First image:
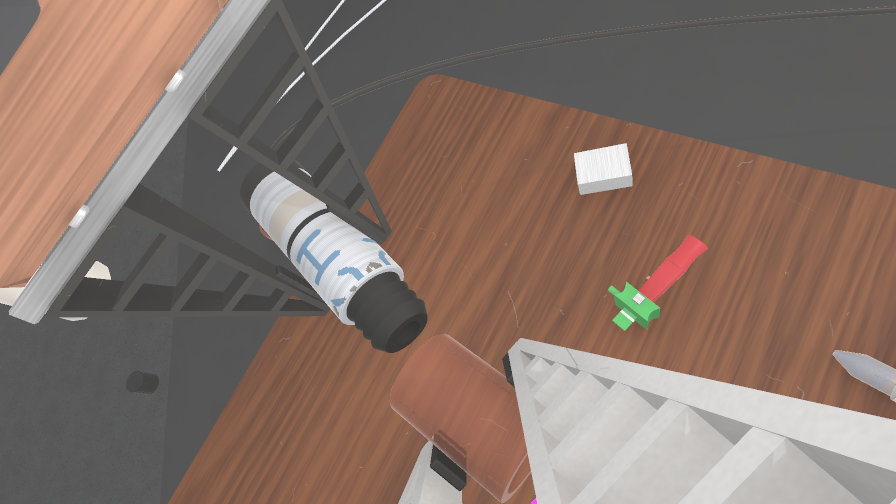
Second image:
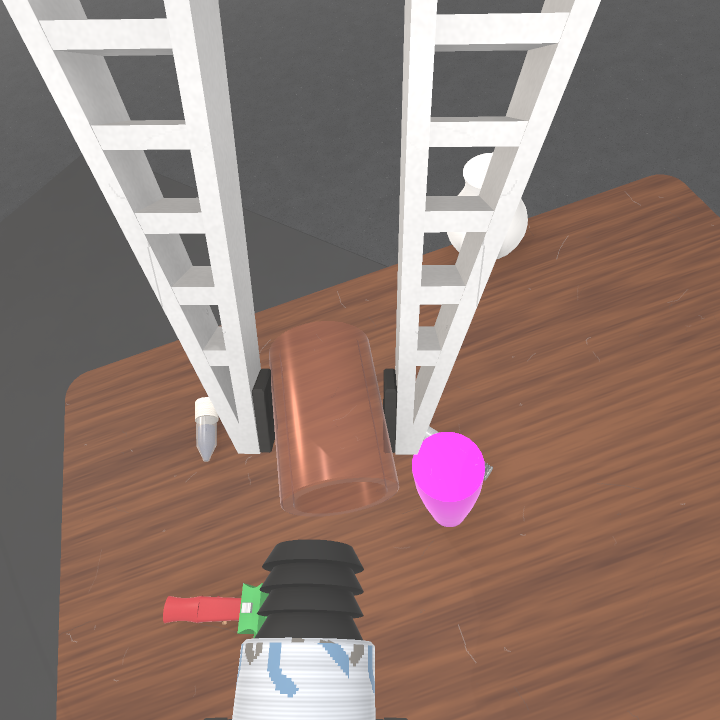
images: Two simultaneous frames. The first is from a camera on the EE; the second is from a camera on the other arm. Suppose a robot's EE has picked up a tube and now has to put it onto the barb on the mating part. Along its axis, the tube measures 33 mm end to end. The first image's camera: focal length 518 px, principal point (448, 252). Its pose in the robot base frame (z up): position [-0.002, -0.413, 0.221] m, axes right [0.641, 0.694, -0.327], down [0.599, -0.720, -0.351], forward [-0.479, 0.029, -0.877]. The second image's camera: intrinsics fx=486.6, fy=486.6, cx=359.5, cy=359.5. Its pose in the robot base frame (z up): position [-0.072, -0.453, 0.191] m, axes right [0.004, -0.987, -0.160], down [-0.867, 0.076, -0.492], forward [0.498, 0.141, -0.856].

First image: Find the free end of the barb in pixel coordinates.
(407, 333)
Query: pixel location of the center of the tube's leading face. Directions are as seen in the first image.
(421, 371)
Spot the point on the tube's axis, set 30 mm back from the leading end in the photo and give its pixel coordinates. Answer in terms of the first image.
(521, 450)
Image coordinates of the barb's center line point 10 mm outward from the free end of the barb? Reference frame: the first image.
(432, 361)
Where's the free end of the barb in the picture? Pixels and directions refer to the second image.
(314, 548)
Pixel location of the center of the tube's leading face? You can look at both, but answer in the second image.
(340, 498)
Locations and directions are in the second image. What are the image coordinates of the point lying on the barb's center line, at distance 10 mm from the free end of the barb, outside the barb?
(317, 491)
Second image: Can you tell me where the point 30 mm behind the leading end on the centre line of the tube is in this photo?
(321, 362)
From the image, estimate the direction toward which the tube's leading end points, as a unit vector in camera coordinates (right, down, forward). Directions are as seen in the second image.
[0.16, 0.84, -0.52]
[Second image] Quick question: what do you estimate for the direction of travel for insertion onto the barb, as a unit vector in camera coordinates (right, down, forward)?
[-0.01, 0.84, -0.54]
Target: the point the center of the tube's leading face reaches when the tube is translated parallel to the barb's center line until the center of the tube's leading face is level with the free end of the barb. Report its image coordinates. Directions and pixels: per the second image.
(339, 549)
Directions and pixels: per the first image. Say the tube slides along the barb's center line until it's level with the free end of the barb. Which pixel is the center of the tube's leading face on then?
(398, 346)
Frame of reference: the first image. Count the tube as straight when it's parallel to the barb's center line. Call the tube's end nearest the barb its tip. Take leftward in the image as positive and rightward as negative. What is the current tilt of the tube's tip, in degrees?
9°
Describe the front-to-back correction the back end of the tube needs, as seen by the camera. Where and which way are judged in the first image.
Leaning away from the camera
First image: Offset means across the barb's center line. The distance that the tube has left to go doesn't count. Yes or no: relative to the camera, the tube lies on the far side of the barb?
Yes
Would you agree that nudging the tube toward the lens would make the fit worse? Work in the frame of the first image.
No
